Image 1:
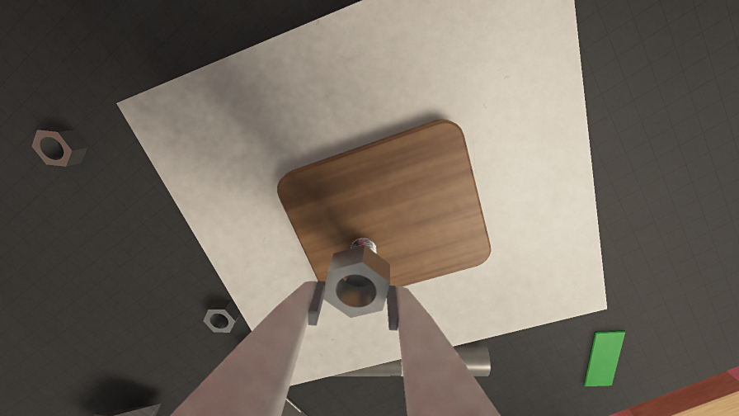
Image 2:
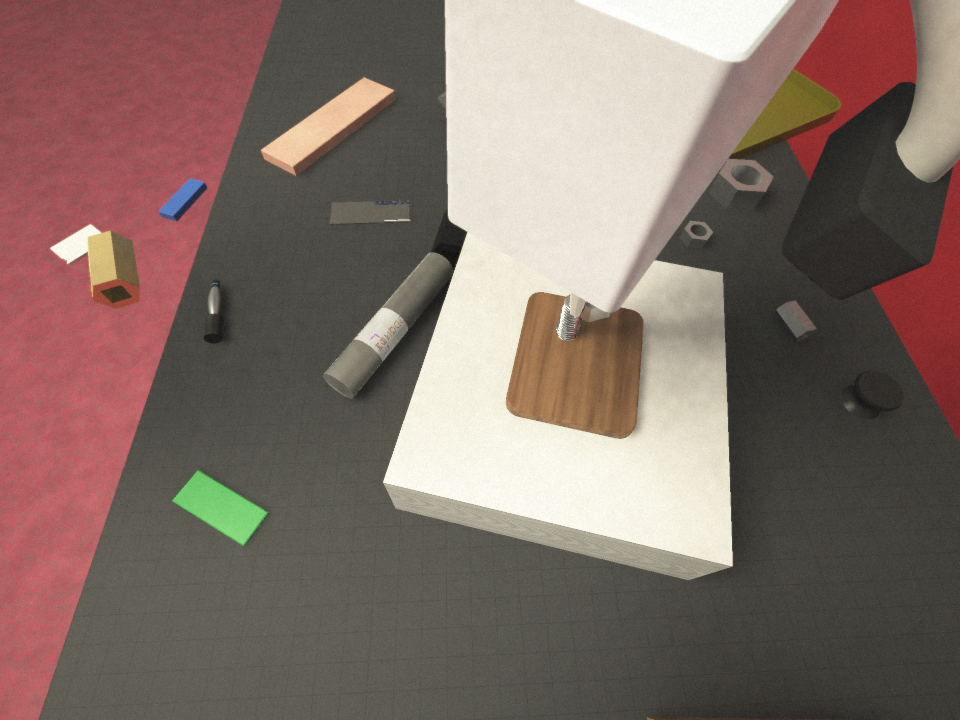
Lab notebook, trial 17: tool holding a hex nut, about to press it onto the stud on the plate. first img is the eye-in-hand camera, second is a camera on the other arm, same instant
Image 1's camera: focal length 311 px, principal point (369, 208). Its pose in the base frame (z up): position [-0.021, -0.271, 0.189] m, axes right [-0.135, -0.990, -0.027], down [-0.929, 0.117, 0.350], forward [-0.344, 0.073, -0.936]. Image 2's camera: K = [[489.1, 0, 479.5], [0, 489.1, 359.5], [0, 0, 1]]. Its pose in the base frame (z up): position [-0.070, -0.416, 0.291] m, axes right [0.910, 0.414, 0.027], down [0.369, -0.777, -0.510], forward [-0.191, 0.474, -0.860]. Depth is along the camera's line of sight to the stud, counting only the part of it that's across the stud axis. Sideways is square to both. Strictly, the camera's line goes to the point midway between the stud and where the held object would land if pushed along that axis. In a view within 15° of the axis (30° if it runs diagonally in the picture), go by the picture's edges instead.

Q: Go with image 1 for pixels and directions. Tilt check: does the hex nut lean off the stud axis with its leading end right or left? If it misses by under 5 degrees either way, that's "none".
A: none
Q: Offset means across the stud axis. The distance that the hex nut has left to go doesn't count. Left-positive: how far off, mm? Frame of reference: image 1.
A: 0.8 mm
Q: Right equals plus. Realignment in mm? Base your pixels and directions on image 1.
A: 0.8 mm
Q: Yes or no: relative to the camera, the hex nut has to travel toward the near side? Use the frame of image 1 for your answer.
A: No
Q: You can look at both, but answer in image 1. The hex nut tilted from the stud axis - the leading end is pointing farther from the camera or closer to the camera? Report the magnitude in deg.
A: 4.1 degrees closer
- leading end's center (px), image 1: (359, 271)
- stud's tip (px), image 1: (359, 285)
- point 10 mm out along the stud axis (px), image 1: (358, 303)
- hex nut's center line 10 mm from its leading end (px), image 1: (356, 291)
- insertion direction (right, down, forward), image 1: [0.03, -0.35, 0.94]
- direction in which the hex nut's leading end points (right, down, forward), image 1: [0.06, -0.41, 0.91]
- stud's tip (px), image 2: (576, 302)
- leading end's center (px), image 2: (590, 305)
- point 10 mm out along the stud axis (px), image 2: (580, 289)
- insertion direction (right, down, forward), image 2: [-0.03, 0.51, 0.86]
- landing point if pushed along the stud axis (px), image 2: (589, 308)
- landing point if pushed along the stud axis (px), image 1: (359, 268)
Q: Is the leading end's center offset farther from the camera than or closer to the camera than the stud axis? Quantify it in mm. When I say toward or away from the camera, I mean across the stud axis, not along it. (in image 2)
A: 1.3 mm closer
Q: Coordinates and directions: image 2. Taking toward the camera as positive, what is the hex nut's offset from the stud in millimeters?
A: 1.3 mm
